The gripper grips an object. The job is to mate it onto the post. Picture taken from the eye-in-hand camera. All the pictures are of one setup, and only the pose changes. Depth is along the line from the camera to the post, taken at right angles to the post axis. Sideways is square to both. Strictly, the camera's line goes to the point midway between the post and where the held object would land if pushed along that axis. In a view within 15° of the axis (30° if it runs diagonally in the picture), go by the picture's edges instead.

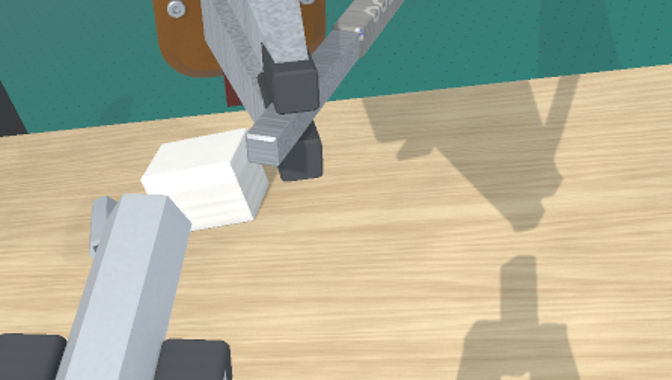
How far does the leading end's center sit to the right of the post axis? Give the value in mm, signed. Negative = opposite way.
-7.0
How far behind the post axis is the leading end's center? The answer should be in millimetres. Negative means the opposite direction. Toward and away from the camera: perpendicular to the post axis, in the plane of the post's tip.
-9.4
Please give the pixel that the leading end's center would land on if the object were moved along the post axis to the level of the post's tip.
[257, 96]

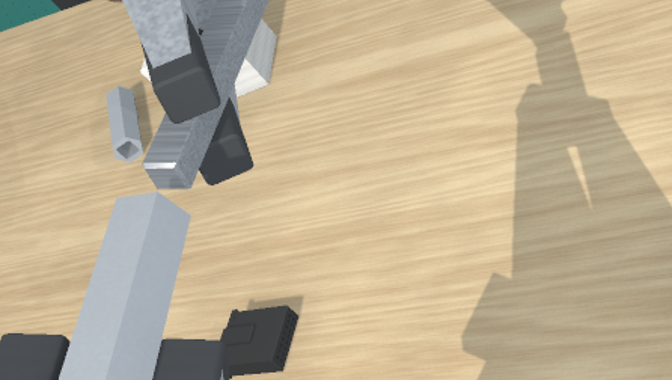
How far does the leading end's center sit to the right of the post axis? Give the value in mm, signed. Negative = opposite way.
0.5
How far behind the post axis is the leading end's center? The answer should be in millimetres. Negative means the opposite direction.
-3.3
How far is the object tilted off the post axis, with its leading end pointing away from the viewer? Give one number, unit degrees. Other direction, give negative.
13
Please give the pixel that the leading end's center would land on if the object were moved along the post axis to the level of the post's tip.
[173, 169]

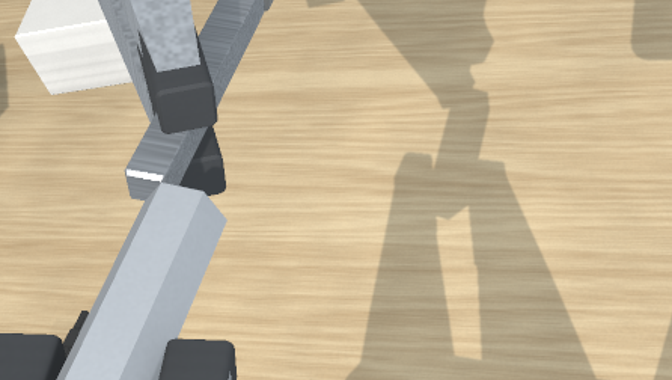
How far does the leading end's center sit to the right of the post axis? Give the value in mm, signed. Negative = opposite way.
6.5
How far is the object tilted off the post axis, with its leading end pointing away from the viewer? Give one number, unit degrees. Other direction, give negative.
-3
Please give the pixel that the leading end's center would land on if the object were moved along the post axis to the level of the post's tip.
[189, 201]

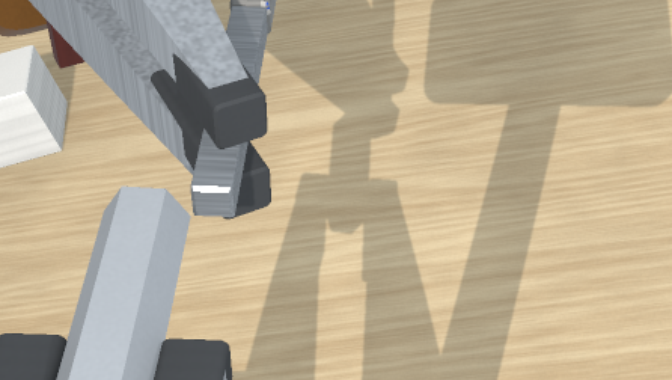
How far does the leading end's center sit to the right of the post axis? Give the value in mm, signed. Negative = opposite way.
-9.0
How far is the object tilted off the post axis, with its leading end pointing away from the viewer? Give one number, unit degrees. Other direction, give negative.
-3
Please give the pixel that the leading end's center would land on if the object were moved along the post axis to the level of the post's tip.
[150, 200]

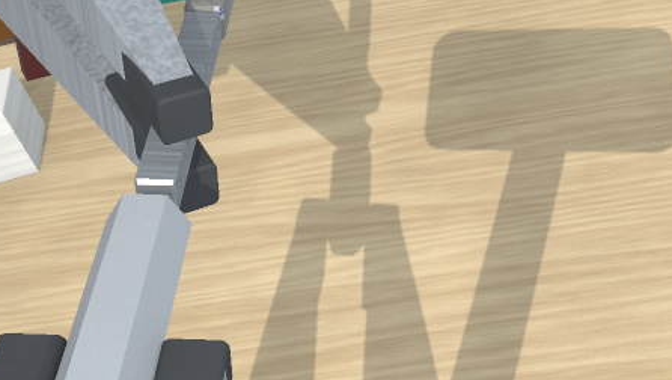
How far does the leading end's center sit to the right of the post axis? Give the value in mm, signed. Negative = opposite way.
0.0
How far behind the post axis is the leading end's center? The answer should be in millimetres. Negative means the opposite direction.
0.0
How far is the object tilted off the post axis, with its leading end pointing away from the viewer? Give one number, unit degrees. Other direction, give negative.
0
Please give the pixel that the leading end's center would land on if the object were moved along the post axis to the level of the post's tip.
[156, 197]

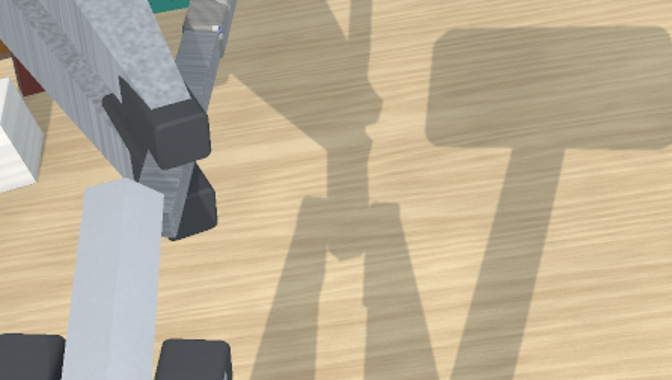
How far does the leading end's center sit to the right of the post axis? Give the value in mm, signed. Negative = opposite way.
-4.9
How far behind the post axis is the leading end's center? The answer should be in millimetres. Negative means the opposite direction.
-4.0
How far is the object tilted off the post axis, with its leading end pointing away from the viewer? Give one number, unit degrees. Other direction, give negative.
-8
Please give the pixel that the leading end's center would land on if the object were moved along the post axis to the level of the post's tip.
[125, 197]

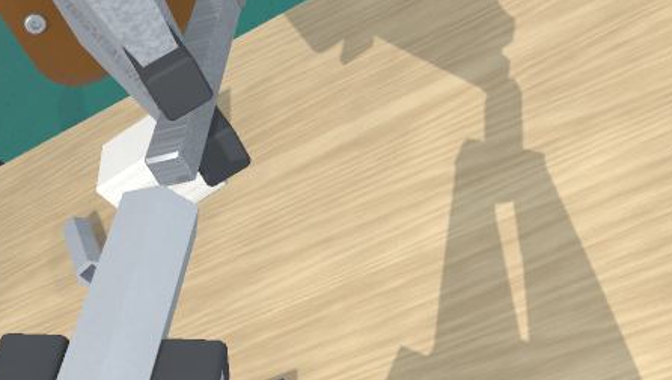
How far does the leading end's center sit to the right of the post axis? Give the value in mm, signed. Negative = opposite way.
0.5
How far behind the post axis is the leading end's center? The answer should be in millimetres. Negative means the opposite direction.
-3.3
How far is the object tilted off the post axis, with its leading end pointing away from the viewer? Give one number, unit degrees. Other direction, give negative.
-3
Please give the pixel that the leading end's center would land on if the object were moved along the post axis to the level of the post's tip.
[176, 158]

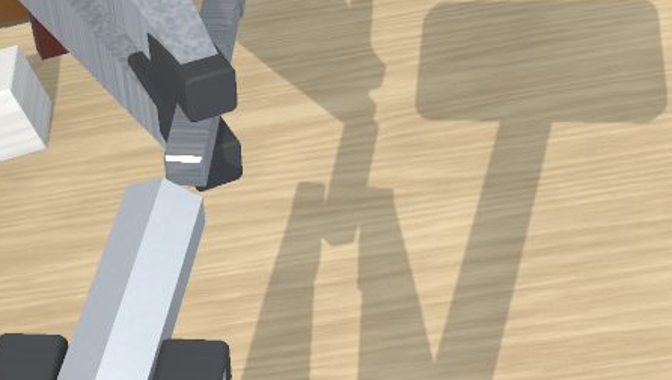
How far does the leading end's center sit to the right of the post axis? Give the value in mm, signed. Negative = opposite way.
-1.5
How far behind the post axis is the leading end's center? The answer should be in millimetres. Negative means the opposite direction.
-5.6
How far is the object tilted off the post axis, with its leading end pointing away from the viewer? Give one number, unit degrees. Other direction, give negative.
-12
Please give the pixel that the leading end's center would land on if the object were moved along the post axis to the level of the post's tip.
[180, 145]
